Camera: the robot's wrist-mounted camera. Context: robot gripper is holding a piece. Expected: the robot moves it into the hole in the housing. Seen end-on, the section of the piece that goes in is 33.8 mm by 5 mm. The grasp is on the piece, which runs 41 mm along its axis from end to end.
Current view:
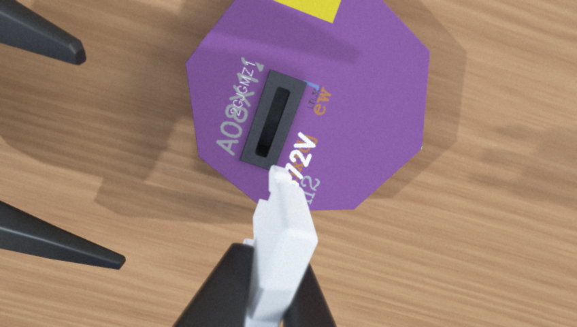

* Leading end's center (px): x=263, y=209
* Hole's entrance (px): x=271, y=123
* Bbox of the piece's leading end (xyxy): [241, 164, 287, 249]
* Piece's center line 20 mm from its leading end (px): x=267, y=247
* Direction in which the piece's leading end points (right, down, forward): [-0.10, -0.40, 0.91]
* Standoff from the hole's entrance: 68.6 mm
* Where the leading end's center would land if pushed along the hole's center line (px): x=276, y=141
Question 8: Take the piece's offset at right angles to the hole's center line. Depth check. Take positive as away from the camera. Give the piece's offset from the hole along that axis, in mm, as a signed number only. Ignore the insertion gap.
+8.3
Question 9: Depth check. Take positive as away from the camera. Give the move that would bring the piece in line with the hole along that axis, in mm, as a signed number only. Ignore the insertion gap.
-8.3
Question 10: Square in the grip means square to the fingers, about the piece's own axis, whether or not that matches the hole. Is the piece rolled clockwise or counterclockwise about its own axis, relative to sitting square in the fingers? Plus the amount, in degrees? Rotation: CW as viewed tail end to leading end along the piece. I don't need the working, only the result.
0°
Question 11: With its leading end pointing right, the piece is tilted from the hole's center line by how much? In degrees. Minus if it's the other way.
-8
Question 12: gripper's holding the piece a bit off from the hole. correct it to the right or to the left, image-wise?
to the left
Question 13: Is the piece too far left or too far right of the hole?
right
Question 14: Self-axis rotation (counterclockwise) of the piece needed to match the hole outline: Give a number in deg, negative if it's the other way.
0
